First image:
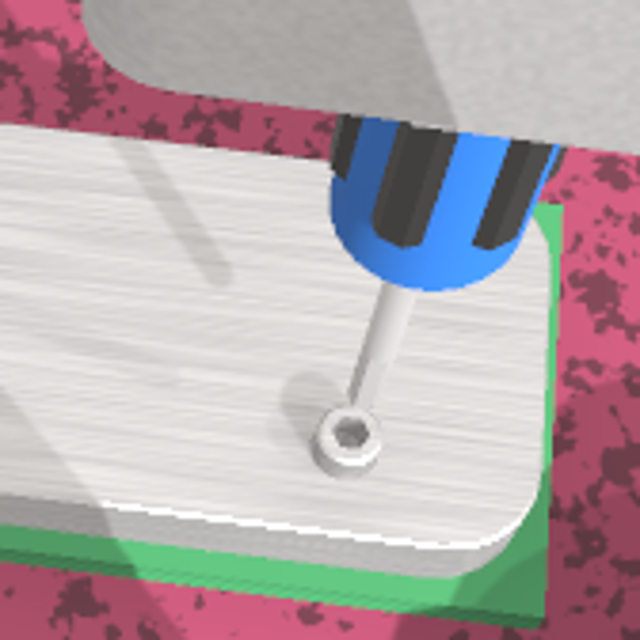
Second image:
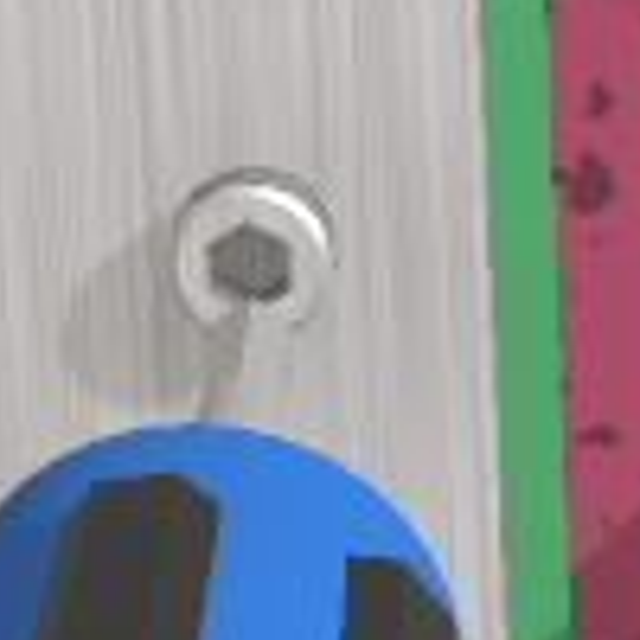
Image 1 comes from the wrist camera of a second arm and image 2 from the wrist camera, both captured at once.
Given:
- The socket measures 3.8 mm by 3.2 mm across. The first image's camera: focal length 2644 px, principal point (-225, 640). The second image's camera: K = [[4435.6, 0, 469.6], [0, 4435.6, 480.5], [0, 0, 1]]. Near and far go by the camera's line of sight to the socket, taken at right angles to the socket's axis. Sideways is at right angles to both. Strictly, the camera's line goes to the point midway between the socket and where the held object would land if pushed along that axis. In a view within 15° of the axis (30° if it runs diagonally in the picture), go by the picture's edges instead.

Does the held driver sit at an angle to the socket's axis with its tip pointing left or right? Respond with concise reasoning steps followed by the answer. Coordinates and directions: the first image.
Tip at (363, 396)
30 mm back along its center line: (417, 236)
If it were straight, that would be at (435, 233)
The difference has a component of 15.6 px left
At about 12.42 px/mm, that's 15.6 / 12.42 = 1.3 mm
Its tail end leans asin(1.3 / 30) = 2° that way, so its tip points right
=> right
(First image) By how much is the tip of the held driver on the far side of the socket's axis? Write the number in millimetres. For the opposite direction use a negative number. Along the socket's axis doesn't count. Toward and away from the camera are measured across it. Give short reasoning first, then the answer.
The first image: tip at (363, 396), socket at (351, 432)
The second image: tip at (253, 335), socket at (249, 267)
Let g be the gap along the axis, d the offset away from the first image's camera, and s the offset to the right in the first image
s ≈ -0.3 mm
In the first image it looks 3.5 mm out along the axis: 0.47 g + 0.88 d = 3.5
In the second image it looks 0.8 mm across the axis (right is positive): -1.0 d - 0.03 s = 0.8
Solving: g = 8.9 mm, d = -0.8 mm
=> -0.8
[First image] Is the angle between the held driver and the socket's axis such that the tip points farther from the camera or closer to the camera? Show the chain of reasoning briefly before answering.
Tip at (363, 396)
30 mm back along its center line: (417, 236)
If it were straight, that would be at (435, 233)
The difference has a component of 8.5 px closer to the camera
At about 10.6 px/mm, that's 8.5 / 10.6 = 0.8 mm
Its tail end leans asin(0.8 / 30) = 2° that way, so its tip points farther from the camera
=> farther
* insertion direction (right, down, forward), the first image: [0.01, 0.36, 0.93]
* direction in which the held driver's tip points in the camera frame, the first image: [0.06, 0.35, 0.93]
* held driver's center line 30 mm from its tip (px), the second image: (207, 618)
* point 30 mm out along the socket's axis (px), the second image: (190, 477)
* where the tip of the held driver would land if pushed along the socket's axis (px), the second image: (268, 279)
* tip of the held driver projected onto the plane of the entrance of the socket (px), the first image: (345, 438)
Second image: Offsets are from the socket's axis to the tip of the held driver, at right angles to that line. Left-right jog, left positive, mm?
0.7 mm
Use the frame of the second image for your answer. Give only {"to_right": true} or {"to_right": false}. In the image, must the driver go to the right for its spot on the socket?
{"to_right": false}
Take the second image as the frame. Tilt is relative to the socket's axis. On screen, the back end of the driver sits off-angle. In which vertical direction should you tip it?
Up
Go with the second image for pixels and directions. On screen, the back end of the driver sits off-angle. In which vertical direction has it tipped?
Down
